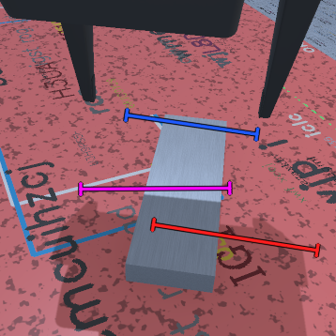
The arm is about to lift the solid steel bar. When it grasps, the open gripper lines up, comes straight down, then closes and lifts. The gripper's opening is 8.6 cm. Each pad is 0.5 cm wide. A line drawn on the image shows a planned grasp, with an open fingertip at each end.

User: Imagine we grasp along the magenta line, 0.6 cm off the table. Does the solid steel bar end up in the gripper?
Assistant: Yes
